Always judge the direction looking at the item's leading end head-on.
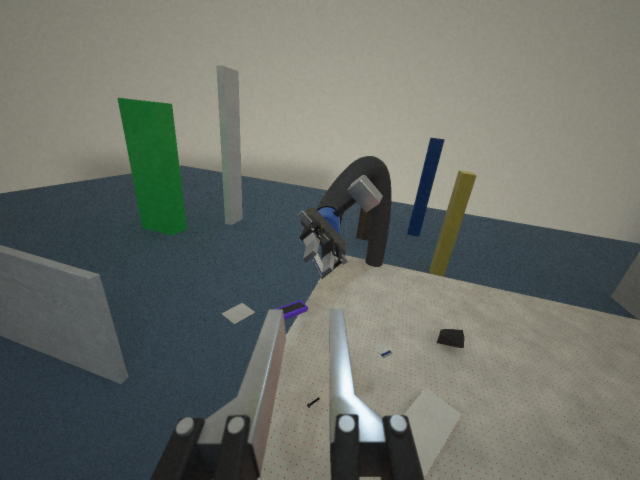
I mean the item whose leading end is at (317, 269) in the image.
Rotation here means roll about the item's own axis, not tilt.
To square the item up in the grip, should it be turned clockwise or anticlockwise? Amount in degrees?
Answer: Anticlockwise, 18°
